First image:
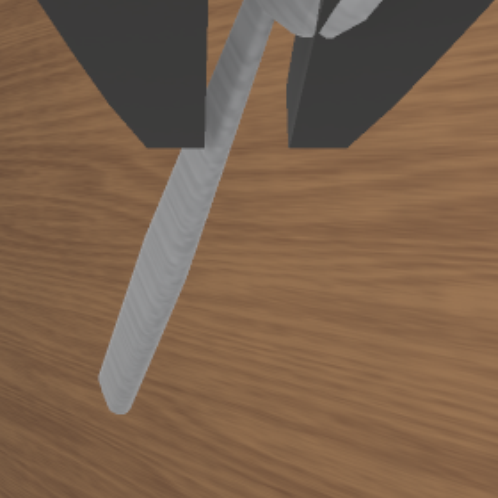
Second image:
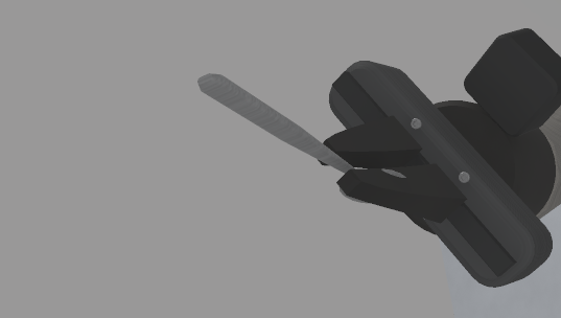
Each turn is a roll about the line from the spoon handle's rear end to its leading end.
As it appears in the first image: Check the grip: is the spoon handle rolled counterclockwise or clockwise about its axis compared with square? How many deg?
Counterclockwise, 23.8 degrees
